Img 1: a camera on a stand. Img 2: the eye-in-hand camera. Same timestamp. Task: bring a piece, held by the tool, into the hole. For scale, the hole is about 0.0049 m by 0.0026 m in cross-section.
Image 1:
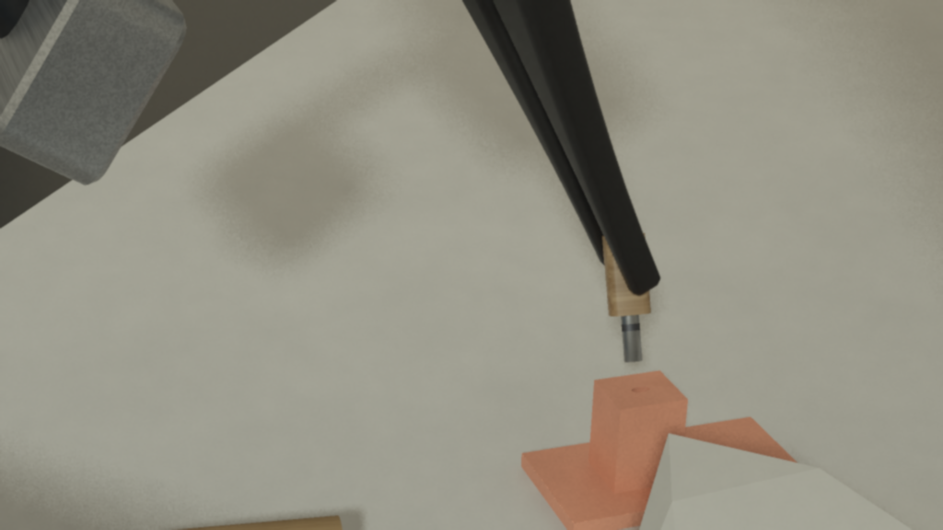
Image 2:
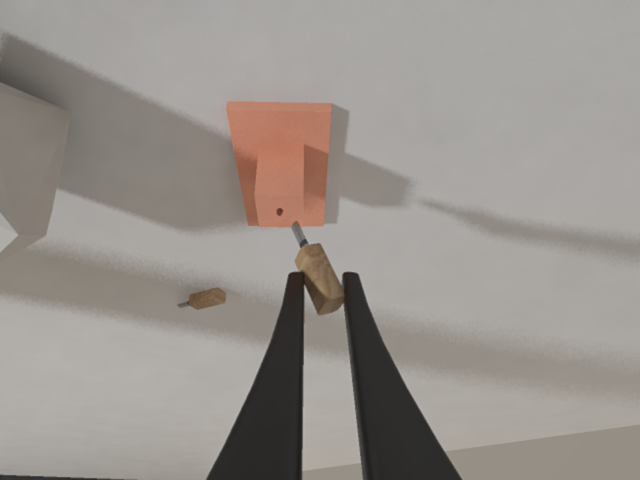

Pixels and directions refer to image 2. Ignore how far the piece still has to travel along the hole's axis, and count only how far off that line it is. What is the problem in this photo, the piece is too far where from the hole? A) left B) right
B
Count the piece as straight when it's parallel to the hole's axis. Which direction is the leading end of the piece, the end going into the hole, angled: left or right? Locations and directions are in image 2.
left
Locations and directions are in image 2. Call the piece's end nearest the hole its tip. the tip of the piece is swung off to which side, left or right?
left
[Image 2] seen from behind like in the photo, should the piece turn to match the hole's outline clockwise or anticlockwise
anticlockwise
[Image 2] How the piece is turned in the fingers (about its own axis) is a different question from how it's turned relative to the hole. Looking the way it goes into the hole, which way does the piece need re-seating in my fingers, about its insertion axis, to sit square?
Counterclockwise
